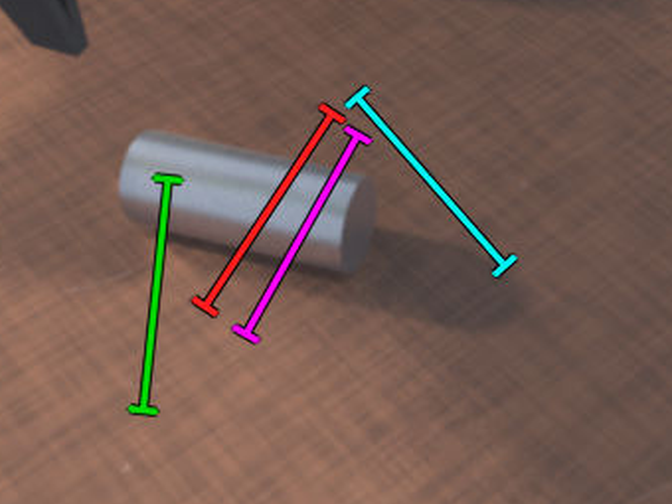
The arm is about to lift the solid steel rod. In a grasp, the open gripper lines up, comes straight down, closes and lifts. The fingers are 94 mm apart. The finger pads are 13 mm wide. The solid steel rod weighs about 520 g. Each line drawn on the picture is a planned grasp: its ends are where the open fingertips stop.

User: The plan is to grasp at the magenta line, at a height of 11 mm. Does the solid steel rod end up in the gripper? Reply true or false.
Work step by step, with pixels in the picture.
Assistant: Open fingertips: (246, 334) and (357, 135)
Way in: clear.
The fingers overlap it by 22 mm from their tips.
Width at the pads: 32 mm
Once gripped, the pads press on it head-on.
Weight: about 520 g
Center of mass: (250, 200), 20 mm horizontally from the middle of where it's gripped
The pads can hold that.
Answer: true
